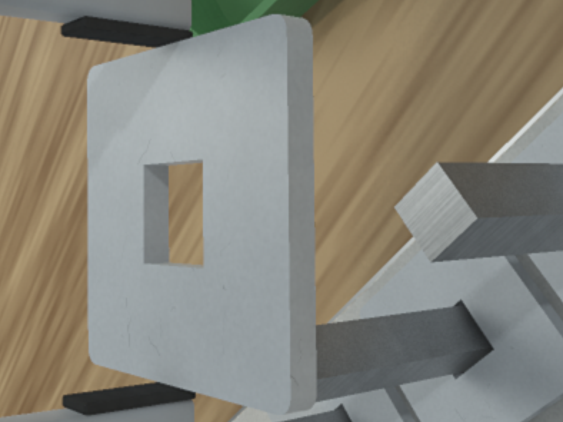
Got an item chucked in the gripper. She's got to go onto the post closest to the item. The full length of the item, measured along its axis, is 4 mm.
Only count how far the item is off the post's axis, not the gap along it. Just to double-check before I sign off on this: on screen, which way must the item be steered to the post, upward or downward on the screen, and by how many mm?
Downward, 1 mm
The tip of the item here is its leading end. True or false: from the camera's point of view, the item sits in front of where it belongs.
False
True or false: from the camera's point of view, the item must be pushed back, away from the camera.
False
